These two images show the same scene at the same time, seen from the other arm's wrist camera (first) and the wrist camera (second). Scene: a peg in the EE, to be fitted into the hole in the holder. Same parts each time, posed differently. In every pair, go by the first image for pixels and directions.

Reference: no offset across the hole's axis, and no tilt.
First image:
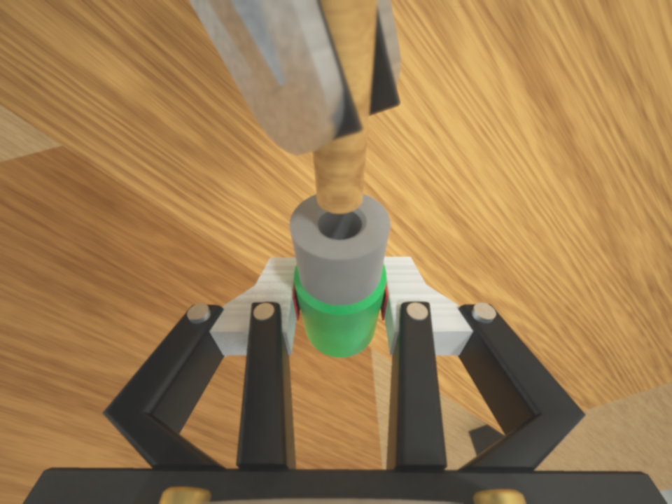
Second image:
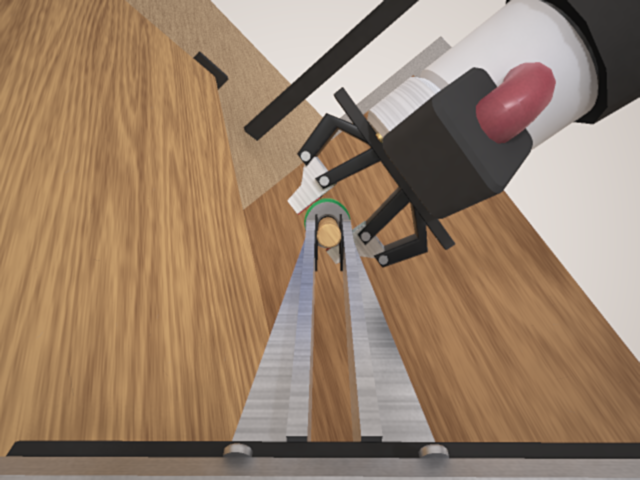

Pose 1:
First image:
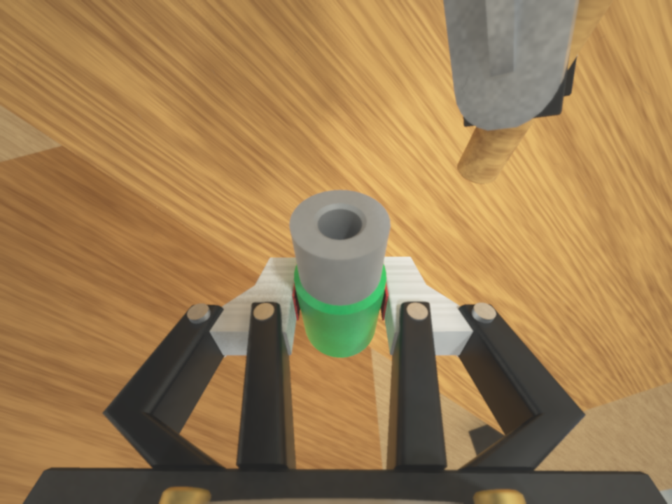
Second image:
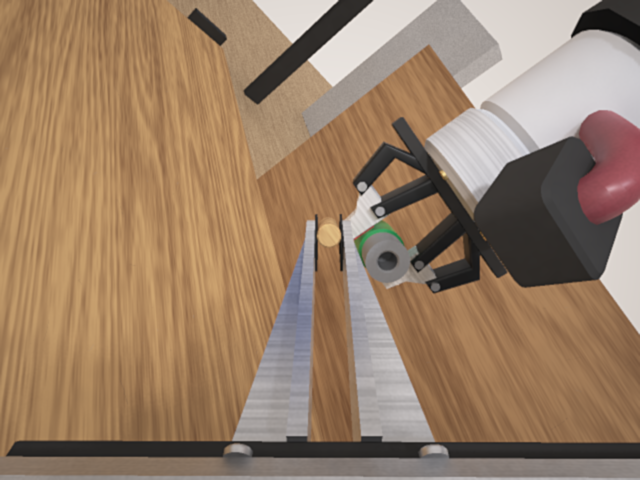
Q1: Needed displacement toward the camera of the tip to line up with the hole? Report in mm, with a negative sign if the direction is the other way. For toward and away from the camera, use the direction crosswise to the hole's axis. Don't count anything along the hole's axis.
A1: 20
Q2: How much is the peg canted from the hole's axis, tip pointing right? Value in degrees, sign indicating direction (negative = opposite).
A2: -5
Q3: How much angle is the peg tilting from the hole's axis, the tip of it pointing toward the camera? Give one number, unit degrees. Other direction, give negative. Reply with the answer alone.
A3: -2
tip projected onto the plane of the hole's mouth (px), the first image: x=470, y=184
